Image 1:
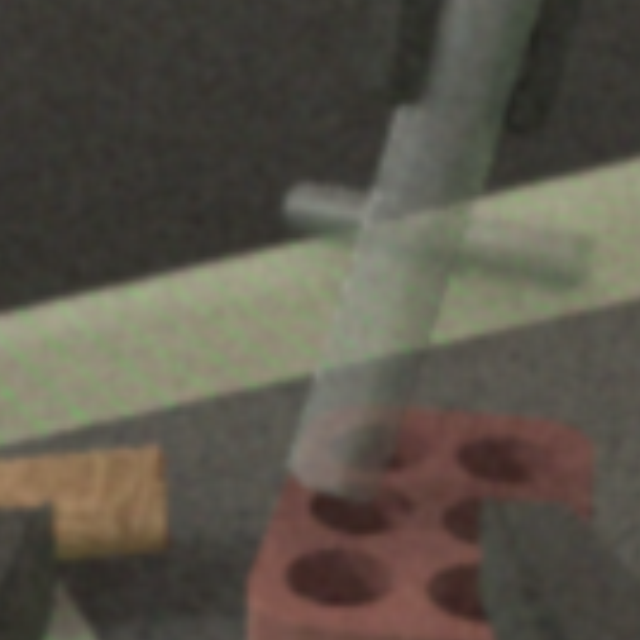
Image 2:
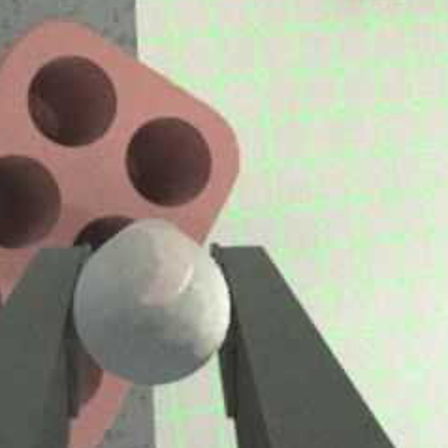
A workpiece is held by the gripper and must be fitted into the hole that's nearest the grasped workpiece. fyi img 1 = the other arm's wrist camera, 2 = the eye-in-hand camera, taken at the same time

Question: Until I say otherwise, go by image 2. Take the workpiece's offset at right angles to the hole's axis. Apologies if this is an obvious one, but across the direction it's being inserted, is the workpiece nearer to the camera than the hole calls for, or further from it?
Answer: further

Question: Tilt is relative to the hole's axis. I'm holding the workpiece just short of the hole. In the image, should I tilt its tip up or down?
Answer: Down

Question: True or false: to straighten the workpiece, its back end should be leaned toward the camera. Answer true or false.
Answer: false

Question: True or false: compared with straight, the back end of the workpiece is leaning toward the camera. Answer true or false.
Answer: true

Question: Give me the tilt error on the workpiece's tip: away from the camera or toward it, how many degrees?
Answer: Away from the camera, 19°
